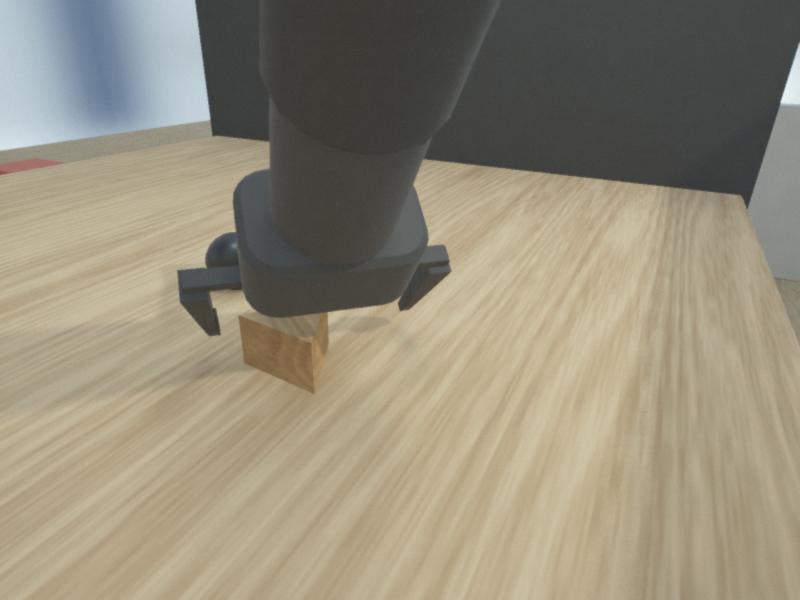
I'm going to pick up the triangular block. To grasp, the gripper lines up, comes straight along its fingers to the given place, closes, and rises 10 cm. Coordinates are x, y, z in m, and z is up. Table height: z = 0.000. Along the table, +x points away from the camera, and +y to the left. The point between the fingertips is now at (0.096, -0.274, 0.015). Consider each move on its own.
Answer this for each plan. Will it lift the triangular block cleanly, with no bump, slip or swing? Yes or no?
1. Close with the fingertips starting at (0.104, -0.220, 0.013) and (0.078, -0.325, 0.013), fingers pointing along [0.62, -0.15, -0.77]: No
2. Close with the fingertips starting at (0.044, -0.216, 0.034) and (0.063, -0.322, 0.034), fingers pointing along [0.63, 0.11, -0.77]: No
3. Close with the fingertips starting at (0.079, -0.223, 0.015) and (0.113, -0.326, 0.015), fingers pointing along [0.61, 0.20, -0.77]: Yes
